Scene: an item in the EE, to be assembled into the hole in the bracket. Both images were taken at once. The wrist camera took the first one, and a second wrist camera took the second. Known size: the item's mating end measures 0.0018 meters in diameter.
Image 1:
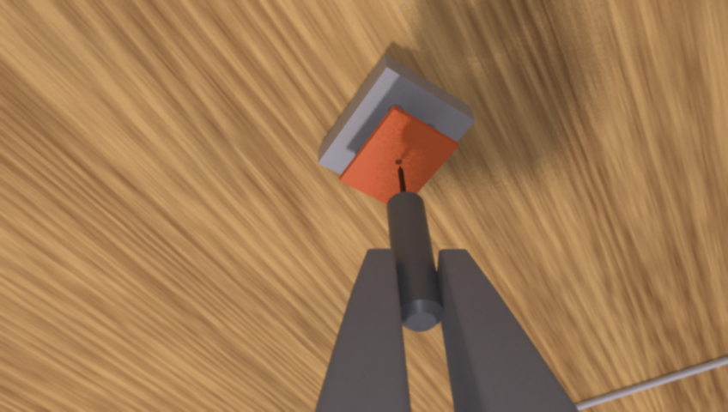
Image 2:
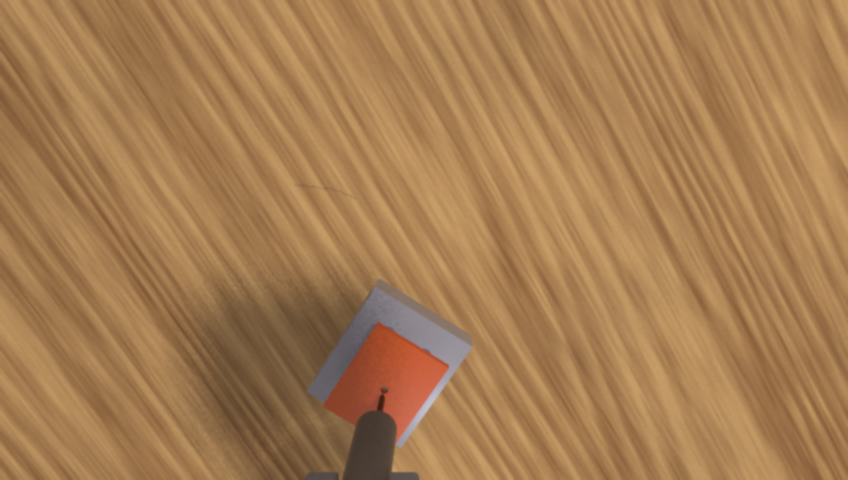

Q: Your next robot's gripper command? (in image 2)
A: It's lined up and straight, so slide it straight in.

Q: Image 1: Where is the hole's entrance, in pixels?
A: [398, 161]

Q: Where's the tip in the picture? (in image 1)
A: [399, 166]

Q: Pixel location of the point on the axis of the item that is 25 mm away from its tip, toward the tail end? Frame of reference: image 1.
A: [407, 219]

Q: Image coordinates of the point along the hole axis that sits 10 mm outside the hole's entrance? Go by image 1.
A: [401, 181]

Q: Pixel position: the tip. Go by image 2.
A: [383, 394]

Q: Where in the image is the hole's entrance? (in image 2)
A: [384, 390]

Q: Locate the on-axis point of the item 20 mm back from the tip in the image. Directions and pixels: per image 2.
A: [376, 430]

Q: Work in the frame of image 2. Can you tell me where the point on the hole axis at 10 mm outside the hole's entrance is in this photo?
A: [381, 406]

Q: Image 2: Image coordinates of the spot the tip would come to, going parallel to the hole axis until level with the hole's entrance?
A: [383, 390]

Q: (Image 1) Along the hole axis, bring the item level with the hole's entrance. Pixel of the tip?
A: [399, 161]

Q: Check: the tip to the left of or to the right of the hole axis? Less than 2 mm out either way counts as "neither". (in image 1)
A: neither

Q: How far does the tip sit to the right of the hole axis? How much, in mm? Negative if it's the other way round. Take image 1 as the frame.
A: +0.1

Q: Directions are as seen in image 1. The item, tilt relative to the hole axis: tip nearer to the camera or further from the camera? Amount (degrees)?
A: 0 degrees
